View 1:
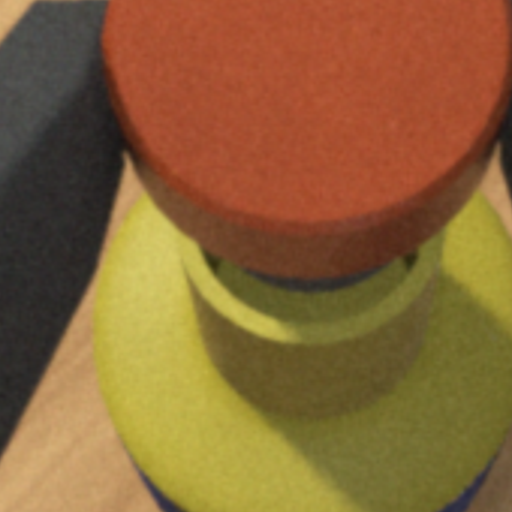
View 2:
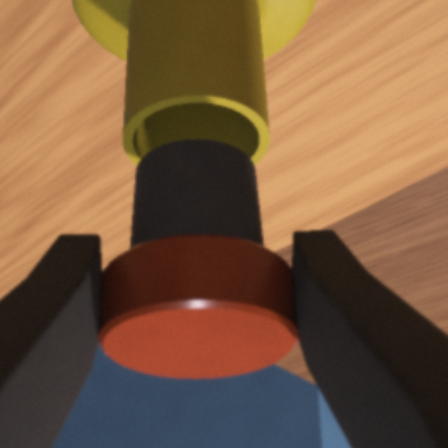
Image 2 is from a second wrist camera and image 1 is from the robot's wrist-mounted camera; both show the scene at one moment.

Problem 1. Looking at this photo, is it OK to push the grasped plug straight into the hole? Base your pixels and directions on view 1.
Yes. It's lined up and straight, so push it straight in.
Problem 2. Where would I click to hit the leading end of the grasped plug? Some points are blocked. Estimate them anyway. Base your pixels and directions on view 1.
(312, 182)
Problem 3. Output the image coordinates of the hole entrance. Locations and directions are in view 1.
(310, 207)
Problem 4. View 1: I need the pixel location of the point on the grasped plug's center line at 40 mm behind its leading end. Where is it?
(310, 34)
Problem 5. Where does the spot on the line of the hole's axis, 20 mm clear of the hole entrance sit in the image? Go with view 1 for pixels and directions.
(309, 146)
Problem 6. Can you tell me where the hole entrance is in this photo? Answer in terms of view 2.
(196, 142)
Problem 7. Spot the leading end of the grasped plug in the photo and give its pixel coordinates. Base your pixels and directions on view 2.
(195, 174)
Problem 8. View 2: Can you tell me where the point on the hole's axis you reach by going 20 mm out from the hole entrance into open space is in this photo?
(197, 218)
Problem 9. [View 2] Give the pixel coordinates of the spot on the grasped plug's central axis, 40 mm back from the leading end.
(198, 344)
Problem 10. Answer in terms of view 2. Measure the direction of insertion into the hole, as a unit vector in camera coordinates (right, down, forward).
[-0.02, -0.86, 0.51]
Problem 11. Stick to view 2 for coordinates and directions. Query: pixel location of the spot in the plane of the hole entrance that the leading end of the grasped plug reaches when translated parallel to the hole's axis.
(195, 142)
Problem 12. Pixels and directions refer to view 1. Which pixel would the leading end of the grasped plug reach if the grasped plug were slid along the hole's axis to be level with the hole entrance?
(312, 207)
